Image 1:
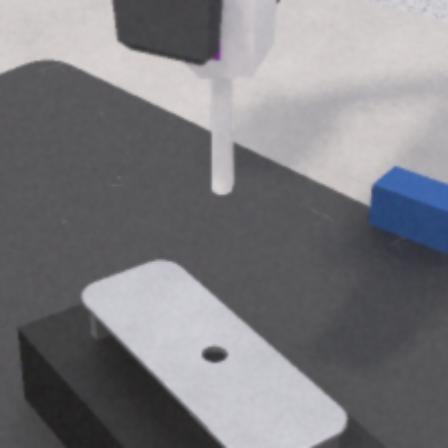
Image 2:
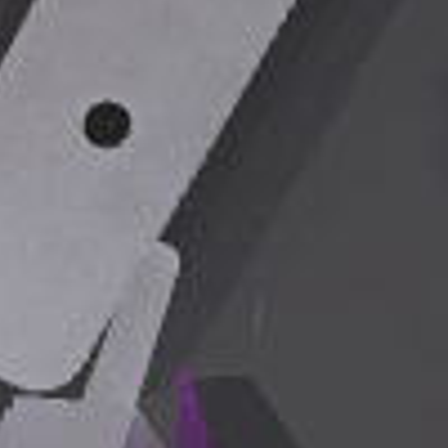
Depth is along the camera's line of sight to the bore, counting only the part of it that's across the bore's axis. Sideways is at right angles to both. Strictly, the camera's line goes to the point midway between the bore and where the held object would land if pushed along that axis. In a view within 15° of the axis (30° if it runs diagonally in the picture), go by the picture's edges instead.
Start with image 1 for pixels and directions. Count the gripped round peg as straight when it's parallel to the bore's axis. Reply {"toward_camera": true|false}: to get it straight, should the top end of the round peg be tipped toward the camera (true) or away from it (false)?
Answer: {"toward_camera": false}
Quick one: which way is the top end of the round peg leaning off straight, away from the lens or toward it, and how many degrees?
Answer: Toward the lens, 18°
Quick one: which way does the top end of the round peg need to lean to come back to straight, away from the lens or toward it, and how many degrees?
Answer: Away from the lens, 18°
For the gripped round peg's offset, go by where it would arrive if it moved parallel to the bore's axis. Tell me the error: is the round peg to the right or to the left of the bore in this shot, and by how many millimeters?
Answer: To the right, 0.8 millimeters
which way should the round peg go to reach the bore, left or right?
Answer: left
